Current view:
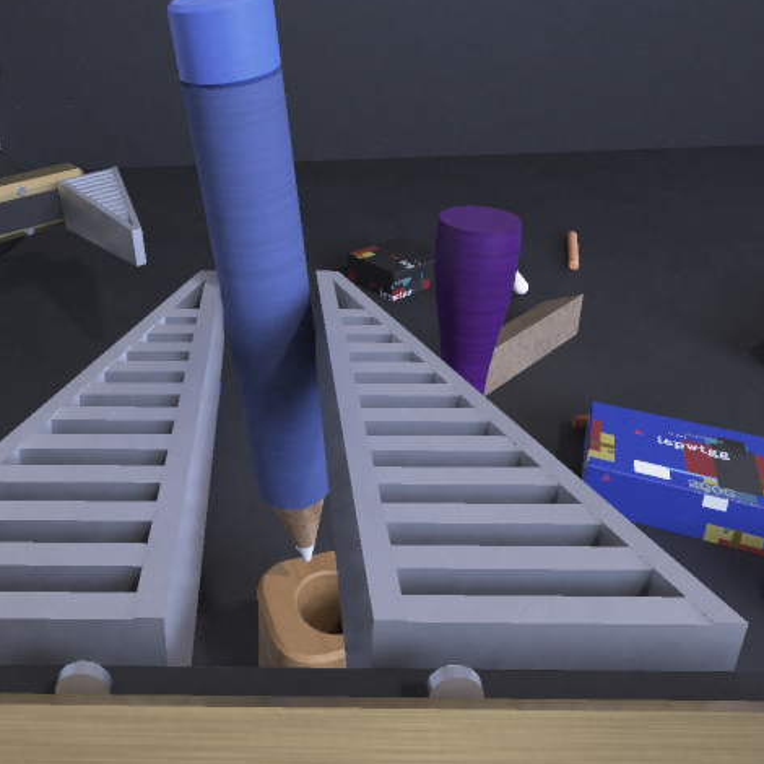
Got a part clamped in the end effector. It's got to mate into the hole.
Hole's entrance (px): [333, 600]
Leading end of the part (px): [307, 558]
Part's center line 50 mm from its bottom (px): [284, 410]
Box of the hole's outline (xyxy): [297, 572, 370, 632]
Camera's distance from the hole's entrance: 22.2 cm
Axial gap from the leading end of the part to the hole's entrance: 11.9 mm
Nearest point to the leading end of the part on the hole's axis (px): [334, 566]
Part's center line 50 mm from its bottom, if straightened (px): [310, 395]
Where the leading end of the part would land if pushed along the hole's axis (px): [306, 592]
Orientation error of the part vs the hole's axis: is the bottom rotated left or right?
Right
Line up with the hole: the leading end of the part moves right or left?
Right
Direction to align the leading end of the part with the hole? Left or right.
Right
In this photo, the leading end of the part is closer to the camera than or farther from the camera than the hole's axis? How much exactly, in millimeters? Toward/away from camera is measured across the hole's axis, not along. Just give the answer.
Farther, 2.0 mm
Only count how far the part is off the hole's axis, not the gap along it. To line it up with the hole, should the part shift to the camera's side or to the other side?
the camera's side
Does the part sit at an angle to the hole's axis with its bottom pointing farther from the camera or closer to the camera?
Farther
